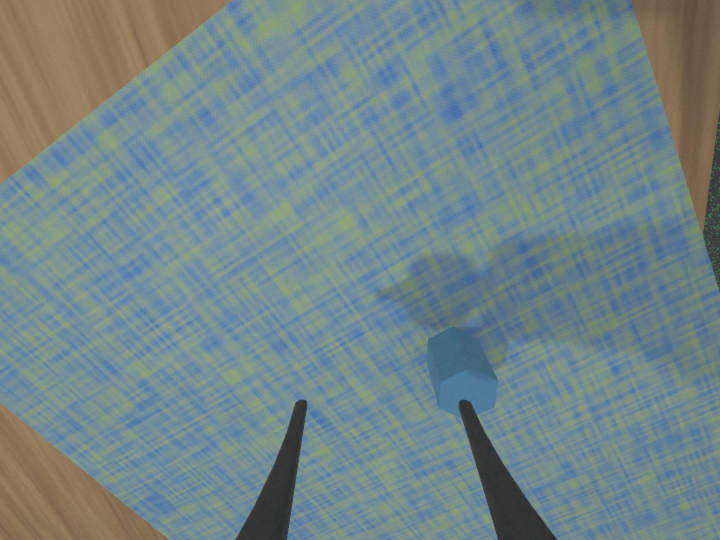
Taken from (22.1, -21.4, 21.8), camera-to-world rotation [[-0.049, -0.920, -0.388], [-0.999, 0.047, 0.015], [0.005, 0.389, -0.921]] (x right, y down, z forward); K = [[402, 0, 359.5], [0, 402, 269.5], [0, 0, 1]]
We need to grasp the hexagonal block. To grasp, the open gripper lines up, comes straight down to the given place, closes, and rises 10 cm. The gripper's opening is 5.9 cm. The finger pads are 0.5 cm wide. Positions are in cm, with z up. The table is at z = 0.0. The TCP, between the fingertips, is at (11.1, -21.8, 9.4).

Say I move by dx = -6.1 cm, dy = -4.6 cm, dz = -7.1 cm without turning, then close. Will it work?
No

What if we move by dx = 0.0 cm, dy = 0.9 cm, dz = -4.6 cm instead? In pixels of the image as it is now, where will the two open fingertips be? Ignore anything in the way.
(298, 340) and (418, 340)

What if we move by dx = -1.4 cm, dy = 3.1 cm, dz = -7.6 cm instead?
(270, 333) and (373, 334)

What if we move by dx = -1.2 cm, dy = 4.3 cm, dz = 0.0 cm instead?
(204, 432) and (351, 432)

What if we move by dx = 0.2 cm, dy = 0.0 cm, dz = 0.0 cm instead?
(306, 400) and (458, 400)
